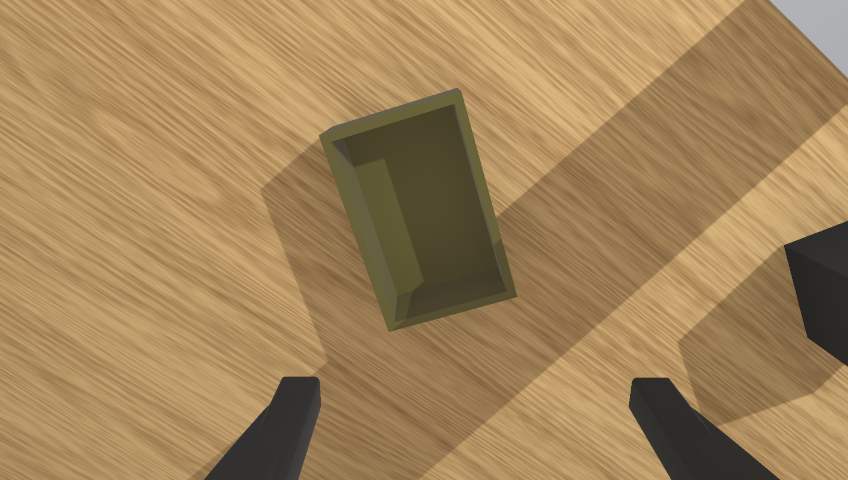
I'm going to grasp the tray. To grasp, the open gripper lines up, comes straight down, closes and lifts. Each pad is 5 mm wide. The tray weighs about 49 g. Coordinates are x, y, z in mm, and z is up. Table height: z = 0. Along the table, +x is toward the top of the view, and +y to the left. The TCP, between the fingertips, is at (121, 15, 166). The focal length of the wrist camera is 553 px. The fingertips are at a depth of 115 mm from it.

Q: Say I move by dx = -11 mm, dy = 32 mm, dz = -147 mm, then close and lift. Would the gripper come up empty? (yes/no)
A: no

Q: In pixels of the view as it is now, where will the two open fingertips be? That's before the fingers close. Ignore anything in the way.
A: (312, 235) and (449, 235)

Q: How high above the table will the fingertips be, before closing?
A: 20 mm
